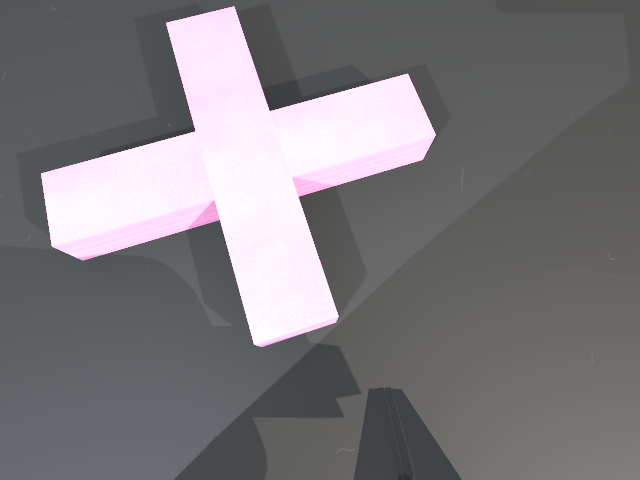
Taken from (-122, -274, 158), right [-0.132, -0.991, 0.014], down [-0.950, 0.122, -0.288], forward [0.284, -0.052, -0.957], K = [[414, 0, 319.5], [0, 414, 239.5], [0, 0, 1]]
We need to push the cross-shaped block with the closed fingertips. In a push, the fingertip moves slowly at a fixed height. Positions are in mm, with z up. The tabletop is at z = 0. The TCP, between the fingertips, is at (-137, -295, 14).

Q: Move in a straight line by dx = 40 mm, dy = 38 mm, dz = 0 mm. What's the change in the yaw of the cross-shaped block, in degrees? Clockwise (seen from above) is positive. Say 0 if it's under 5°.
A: 12

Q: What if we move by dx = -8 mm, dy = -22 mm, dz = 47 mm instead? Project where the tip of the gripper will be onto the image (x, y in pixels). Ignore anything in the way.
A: (523, 445)

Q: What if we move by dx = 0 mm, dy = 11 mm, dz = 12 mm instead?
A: (354, 411)

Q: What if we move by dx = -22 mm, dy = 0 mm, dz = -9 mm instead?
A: (390, 471)

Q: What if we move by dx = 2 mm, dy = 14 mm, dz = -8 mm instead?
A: (337, 399)
